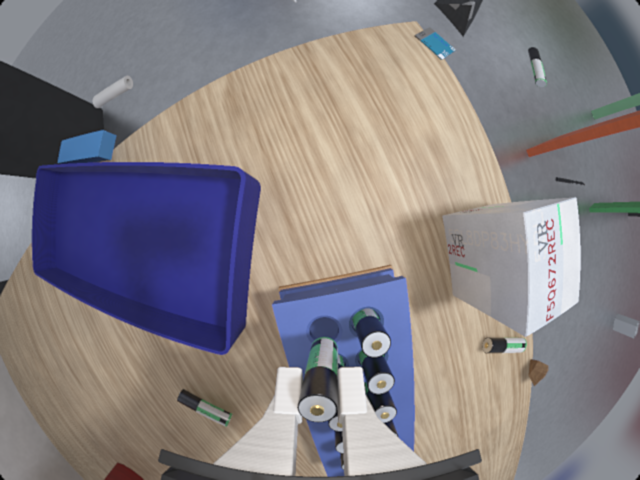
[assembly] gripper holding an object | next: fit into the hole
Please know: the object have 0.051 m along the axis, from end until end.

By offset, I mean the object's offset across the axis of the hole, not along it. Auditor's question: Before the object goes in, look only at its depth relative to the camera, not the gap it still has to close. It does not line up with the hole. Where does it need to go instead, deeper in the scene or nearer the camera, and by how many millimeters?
Nearer the camera, 6 mm
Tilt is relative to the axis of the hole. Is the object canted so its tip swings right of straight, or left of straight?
Right
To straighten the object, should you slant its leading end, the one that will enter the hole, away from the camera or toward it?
toward
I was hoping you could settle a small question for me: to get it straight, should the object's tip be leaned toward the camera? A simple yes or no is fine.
Yes
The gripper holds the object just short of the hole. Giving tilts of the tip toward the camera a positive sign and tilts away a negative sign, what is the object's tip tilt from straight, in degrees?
-2°
